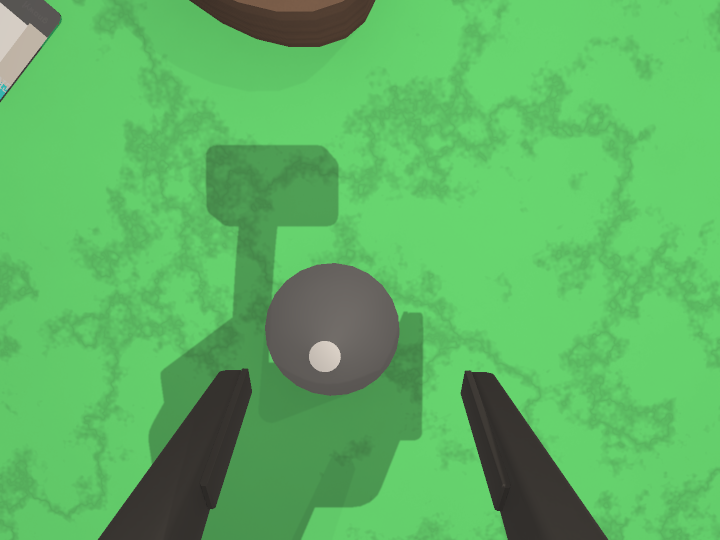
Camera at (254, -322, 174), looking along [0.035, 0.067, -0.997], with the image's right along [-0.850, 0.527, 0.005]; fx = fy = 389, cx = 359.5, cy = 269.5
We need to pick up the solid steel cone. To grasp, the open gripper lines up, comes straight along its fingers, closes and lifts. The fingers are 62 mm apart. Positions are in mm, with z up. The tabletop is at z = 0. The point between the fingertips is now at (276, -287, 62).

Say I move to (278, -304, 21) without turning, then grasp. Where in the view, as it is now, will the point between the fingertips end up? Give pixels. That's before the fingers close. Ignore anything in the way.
(329, 311)

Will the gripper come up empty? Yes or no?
Yes

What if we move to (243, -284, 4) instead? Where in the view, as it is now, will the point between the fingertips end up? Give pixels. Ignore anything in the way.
(423, 299)

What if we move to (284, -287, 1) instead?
(340, 341)

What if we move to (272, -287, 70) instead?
(368, 382)

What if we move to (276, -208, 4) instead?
(448, 478)

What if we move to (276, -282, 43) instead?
(365, 373)

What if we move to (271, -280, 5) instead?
(375, 343)

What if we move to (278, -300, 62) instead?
(327, 346)
